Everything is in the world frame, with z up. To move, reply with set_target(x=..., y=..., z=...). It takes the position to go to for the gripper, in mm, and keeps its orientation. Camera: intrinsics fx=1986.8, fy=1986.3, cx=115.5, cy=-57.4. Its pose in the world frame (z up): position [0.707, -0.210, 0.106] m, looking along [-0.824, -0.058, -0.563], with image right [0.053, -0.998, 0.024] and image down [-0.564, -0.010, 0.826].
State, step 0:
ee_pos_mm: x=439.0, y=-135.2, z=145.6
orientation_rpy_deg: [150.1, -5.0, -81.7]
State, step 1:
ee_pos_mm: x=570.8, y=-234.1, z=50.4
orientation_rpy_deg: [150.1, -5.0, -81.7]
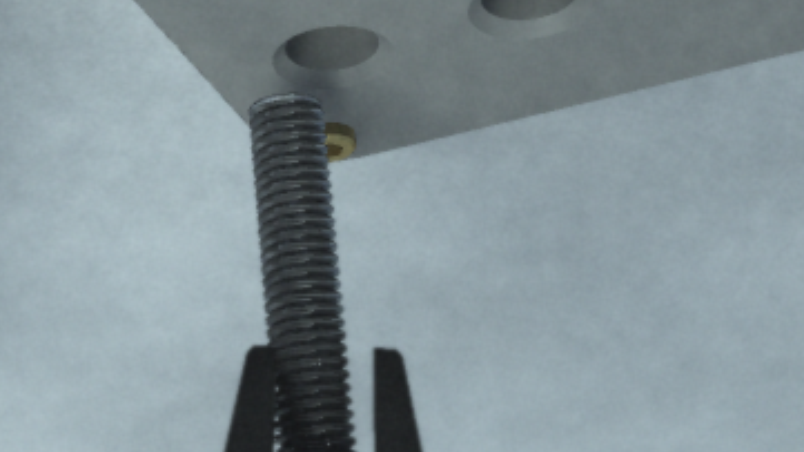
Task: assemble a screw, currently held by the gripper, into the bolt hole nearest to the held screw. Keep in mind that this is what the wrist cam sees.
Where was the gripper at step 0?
x=439.0, y=-135.2, z=145.6

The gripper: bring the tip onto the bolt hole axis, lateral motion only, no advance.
set_target(x=571.2, y=-238.1, z=50.4)

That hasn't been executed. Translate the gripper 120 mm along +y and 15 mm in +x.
set_target(x=585.8, y=-114.1, z=50.4)
